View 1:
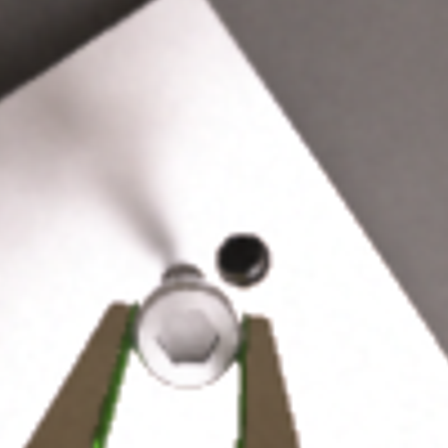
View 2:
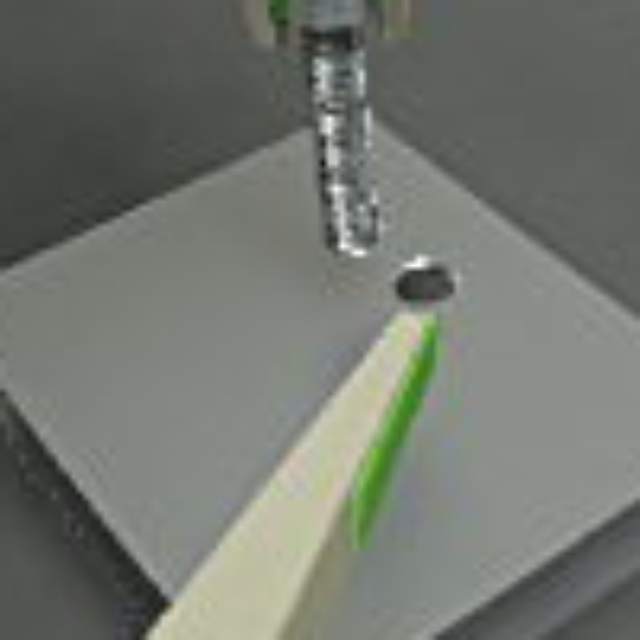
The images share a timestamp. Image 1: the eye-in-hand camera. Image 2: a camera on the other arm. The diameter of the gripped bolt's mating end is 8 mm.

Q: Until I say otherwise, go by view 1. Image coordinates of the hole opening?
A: (243, 260)
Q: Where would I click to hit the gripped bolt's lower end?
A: (184, 287)
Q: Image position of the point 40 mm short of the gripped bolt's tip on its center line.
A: (187, 329)
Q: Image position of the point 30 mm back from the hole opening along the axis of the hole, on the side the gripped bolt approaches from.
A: (255, 282)
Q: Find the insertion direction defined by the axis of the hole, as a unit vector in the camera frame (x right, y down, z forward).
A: [0.00, 0.11, 0.99]
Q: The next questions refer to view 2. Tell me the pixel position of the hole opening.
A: (423, 282)
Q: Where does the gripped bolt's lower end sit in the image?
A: (352, 239)
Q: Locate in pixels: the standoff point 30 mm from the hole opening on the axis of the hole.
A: (411, 114)
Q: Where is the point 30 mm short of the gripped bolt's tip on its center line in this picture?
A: (334, 59)
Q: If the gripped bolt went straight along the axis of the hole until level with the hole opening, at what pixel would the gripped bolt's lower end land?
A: (359, 301)
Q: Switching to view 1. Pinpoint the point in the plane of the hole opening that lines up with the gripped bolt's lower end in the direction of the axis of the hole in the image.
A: (183, 278)
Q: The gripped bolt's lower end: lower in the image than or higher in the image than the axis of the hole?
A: Lower
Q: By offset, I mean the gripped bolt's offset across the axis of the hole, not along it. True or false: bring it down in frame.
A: False
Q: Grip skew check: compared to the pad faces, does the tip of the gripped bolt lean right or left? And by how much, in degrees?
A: Left, 3 degrees
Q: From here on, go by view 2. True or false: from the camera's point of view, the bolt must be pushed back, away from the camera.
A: True
